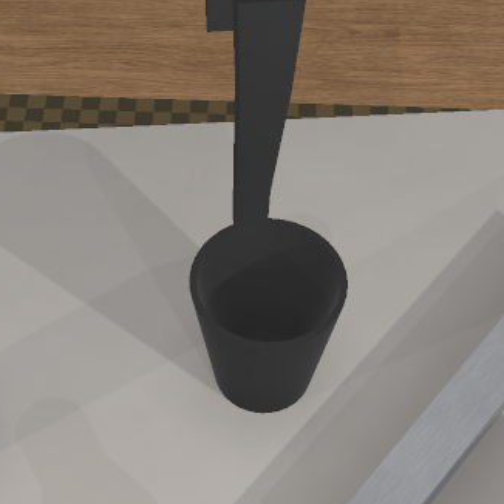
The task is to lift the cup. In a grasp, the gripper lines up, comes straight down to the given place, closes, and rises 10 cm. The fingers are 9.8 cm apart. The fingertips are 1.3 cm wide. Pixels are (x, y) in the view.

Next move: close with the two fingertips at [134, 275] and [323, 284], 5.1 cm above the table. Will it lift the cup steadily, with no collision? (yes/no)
no
